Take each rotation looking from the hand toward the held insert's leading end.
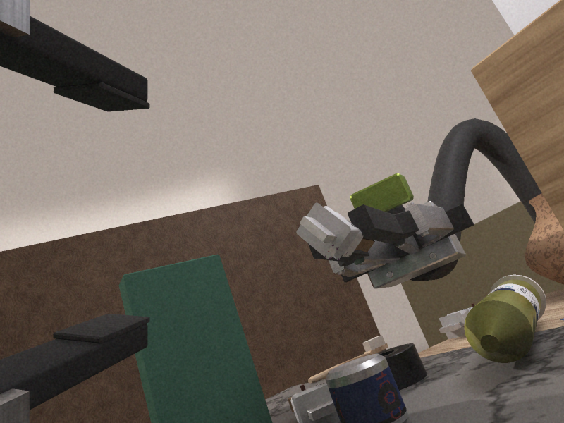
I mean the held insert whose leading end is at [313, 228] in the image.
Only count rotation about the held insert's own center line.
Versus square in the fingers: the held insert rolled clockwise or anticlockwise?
Clockwise
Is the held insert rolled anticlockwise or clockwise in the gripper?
Clockwise
